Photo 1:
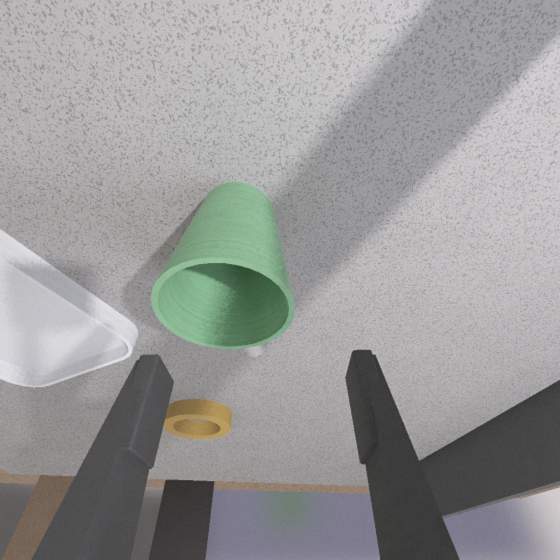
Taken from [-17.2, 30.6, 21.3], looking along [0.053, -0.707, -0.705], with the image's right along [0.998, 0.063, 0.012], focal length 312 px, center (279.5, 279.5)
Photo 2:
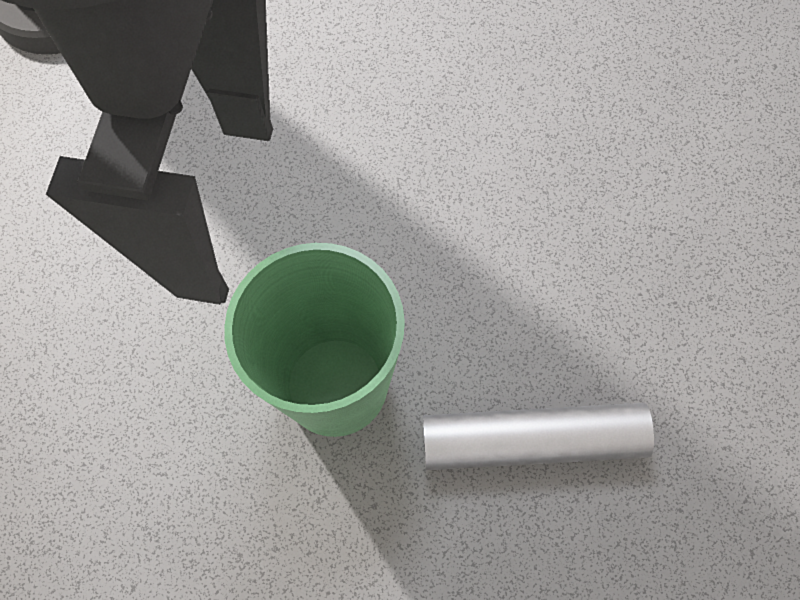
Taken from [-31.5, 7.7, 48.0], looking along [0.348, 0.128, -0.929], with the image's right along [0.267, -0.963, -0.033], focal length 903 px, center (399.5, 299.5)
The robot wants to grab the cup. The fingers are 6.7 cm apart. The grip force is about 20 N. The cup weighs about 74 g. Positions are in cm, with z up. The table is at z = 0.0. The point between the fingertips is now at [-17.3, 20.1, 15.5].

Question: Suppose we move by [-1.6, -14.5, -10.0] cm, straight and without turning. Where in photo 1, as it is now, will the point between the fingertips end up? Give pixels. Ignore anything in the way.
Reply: [242, 348]

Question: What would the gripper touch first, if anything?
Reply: Nothing

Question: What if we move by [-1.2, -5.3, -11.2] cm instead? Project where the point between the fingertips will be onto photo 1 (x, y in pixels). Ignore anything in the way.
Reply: [246, 266]

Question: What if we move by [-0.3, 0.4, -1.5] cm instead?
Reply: [252, 325]

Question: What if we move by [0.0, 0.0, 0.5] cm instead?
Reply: [257, 378]

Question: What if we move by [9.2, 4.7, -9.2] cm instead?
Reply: [454, 152]

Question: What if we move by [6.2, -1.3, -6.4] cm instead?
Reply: [374, 276]

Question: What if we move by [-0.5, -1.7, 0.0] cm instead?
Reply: [244, 387]

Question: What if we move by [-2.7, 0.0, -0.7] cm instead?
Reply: [187, 349]

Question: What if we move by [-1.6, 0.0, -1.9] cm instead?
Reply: [220, 323]
